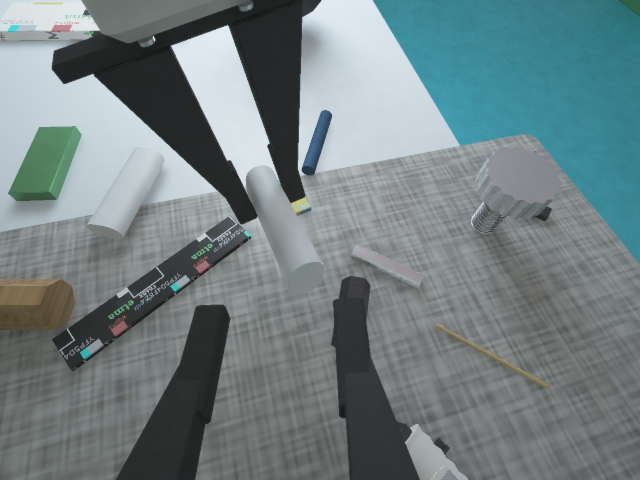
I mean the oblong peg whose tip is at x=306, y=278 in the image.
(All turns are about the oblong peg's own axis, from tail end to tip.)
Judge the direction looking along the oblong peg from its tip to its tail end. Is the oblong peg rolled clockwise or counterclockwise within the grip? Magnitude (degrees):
clockwise, 15°

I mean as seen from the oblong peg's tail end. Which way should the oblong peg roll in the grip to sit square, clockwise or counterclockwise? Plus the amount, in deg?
clockwise, 15°
